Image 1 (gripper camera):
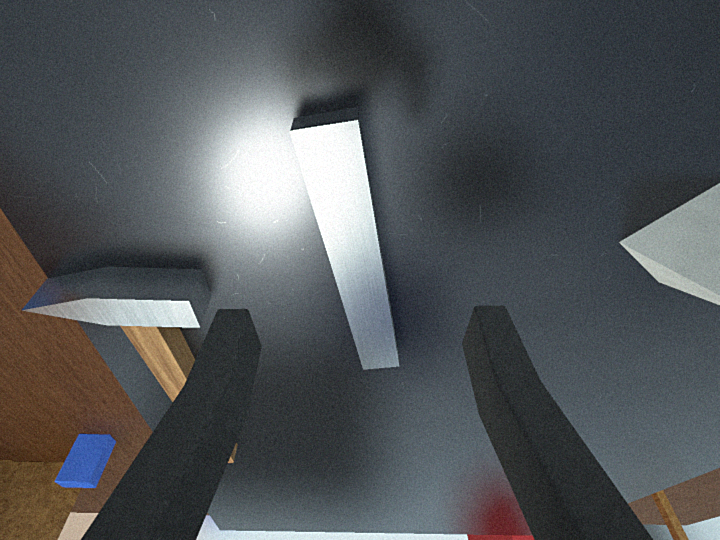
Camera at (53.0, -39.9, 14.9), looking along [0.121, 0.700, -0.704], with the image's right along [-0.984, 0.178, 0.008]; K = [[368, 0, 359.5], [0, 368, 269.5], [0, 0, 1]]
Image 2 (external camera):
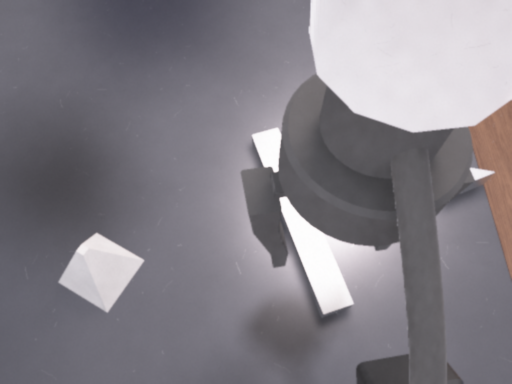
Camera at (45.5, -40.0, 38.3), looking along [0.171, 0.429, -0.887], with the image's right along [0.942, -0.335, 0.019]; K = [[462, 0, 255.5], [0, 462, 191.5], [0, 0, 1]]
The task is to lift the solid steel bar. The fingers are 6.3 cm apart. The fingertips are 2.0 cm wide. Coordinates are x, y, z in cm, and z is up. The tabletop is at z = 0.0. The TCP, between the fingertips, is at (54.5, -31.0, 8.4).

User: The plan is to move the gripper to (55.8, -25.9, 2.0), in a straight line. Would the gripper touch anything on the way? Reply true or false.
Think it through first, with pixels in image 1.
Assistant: Path of the gripper's tip: (361, 328) to (353, 286)
Height above the table: 8.4 cm to 2.0 cm
Nothing is in the way.
Answer: false

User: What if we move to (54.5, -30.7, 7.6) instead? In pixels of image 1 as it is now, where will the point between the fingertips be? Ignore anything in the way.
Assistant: (363, 313)

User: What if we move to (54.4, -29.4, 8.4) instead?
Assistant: (374, 357)

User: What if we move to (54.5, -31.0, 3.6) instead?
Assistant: (360, 226)

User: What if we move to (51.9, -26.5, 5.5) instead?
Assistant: (439, 326)

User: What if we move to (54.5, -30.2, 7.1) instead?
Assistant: (365, 310)

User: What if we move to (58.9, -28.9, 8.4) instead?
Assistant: (249, 376)

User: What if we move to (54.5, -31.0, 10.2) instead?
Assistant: (362, 383)

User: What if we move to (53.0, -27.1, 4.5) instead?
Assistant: (409, 303)
